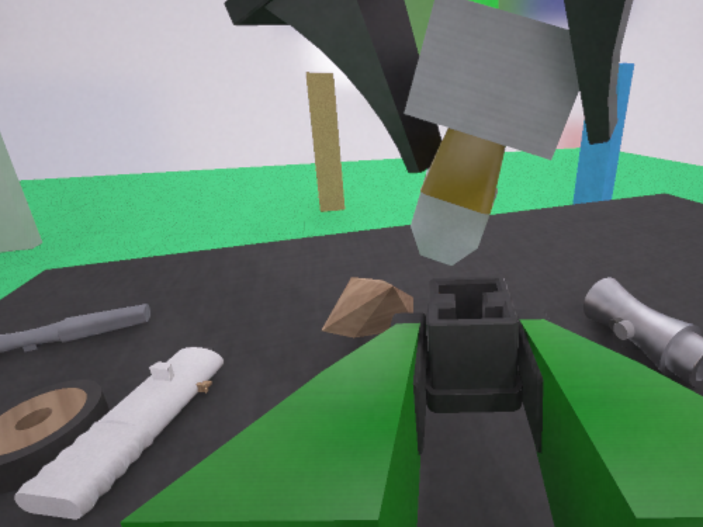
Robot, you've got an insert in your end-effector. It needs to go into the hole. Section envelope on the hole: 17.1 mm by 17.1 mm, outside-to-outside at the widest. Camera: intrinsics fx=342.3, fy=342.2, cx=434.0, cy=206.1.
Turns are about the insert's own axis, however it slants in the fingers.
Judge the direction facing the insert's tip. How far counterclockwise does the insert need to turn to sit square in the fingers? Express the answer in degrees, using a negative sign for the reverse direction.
28
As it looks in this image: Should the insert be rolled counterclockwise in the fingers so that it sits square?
No
